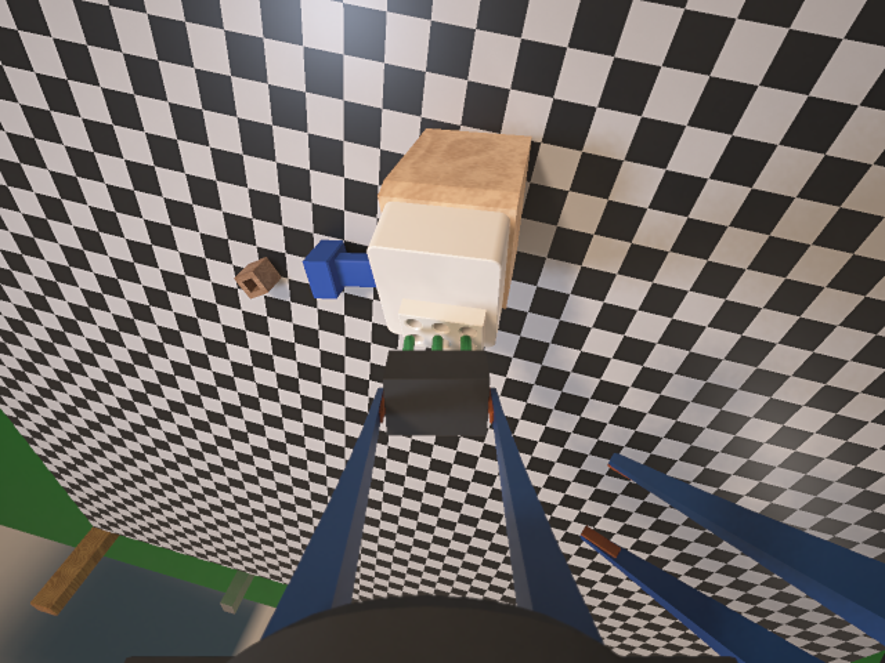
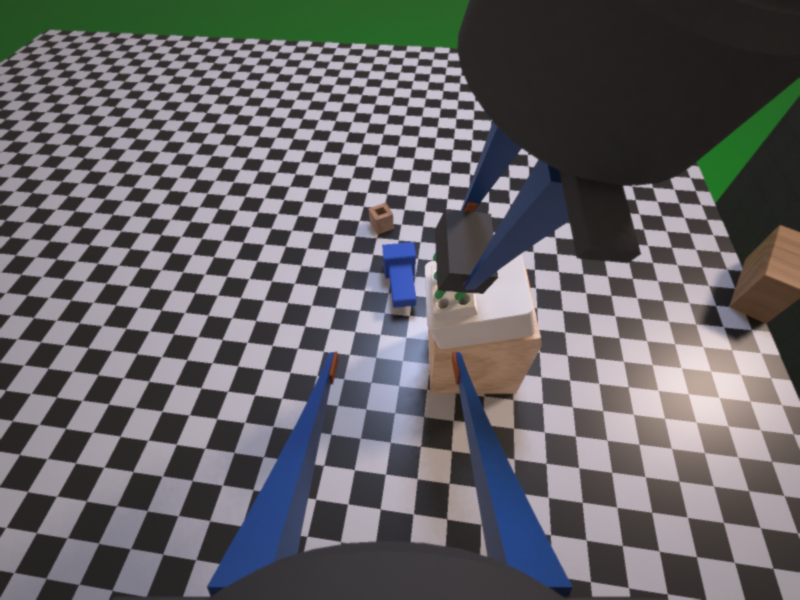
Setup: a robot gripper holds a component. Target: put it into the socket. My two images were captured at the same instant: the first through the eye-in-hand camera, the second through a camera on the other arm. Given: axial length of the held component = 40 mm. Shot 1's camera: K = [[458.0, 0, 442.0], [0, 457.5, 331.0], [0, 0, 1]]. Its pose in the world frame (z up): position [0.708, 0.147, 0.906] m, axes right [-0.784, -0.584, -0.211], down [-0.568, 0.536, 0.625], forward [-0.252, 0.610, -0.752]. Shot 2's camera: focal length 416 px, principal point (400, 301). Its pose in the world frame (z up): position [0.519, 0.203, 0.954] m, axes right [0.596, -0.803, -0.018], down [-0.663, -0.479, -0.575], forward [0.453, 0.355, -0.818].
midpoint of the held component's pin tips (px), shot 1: (437, 351)
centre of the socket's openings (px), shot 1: (441, 335)
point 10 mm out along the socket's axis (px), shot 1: (436, 355)
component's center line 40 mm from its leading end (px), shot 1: (436, 408)
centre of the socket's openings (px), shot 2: (451, 284)
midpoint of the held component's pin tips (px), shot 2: (447, 277)
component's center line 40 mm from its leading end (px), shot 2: (471, 242)
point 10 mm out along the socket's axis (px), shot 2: (447, 274)
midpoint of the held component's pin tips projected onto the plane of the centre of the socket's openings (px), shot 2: (450, 285)
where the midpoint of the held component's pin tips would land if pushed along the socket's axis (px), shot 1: (441, 337)
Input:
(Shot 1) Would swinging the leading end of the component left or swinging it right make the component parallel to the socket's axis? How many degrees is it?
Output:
right, 6°
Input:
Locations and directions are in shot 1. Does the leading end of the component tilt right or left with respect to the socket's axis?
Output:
left
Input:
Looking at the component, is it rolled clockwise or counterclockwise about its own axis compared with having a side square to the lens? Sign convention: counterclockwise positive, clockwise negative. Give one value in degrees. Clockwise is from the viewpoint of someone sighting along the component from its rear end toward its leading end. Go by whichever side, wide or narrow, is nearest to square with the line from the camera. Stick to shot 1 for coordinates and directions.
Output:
1
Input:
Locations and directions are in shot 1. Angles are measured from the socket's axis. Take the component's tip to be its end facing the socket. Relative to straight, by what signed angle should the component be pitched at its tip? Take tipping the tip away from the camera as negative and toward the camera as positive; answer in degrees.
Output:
+31°
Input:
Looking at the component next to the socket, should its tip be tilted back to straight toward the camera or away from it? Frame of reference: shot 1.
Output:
Its tip should be tilted back toward the camera.
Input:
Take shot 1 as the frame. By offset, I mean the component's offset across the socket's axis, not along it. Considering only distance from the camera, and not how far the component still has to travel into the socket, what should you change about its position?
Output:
Move it closer to the camera
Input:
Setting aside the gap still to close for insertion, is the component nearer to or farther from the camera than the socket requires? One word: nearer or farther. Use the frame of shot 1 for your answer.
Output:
farther
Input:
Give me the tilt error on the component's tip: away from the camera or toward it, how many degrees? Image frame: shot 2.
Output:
Away from the camera, 20°
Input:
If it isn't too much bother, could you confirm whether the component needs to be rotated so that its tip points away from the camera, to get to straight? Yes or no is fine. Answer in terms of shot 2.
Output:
No
